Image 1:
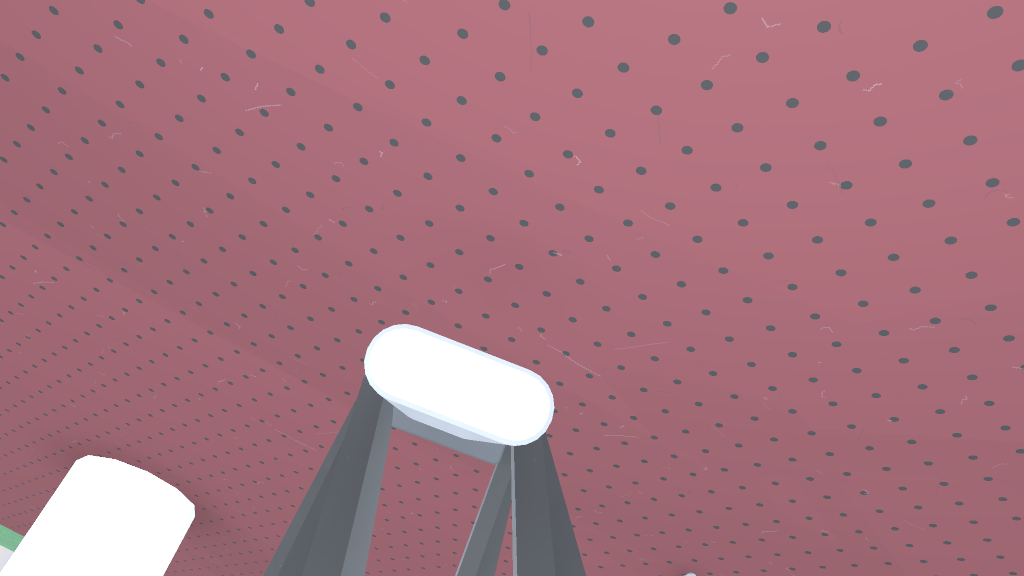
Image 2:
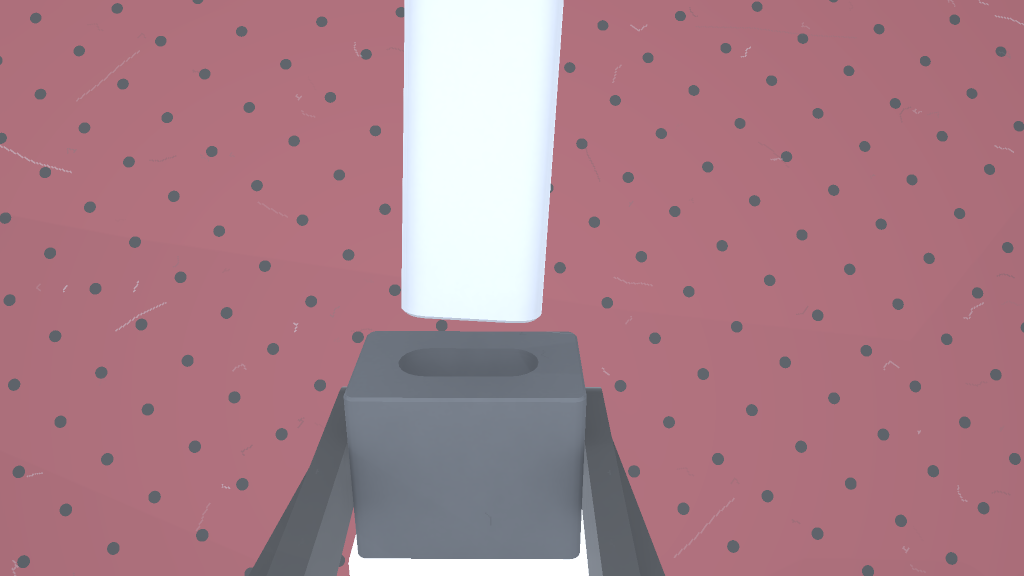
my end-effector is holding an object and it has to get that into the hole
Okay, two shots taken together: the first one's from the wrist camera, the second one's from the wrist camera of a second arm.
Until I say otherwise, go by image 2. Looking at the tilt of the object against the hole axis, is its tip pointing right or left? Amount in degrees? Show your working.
Tip at (471, 312)
30 mm back along its center line: (480, 93)
If it were straight, that would be at (466, 95)
The difference has a component of 13.6 px right
At about 7.87 px/mm, that's 13.6 / 7.87 = 1.7 mm
Its tail end leans asin(1.7 / 30) = 3° that way, so its tip points left
Final answer: Left, 3 degrees
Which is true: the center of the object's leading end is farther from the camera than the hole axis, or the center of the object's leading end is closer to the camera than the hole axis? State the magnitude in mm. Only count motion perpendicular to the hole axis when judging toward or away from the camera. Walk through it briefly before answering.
Tip at (471, 312), hole at (468, 361)
Gap along the axis ≈ 9.5 mm
Pushed straight in, it lands at (472, 371)
Its miss has a component of 9.8 px closer to the camera
Scale that way ≈ 3.25 px/mm
Offset = 9.8 / 3.25 = 3.0 mm
Final answer: Closer, 3.0 mm
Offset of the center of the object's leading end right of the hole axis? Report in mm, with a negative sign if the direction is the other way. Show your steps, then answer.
Tip at (471, 312), hole at (468, 361)
Gap along the axis ≈ 9.5 mm
Pushed straight in, it lands at (472, 371)
Its miss has a component of 3.7 px right
Scale that way ≈ 6.82 px/mm
Offset = 3.7 / 6.82 = 0.5 mm
Final answer: 0.5
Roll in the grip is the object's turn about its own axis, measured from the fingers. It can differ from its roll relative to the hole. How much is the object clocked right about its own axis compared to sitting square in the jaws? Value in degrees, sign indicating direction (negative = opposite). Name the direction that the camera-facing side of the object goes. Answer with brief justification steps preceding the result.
Across its tip, its midline runs from (405, 308) to (536, 315)
Square in the fingers, that would run from (406, 316) to (532, 307)
So it's rolled about 20° left
Final answer: -20
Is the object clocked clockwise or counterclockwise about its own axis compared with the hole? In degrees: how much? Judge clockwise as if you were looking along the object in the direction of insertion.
Clockwise, 1 degree
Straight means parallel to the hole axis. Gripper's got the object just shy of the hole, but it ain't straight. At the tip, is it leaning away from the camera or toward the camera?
Toward
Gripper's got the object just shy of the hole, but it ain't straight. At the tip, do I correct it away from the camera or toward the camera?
Away
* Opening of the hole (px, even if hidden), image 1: (447, 398)
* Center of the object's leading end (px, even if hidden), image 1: (443, 412)
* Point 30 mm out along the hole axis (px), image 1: (439, 399)
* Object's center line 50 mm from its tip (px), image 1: (448, 404)
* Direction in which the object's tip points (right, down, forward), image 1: [-0.10, 0.18, 0.98]
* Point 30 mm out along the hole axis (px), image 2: (464, 163)
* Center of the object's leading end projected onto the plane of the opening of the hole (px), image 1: (446, 411)
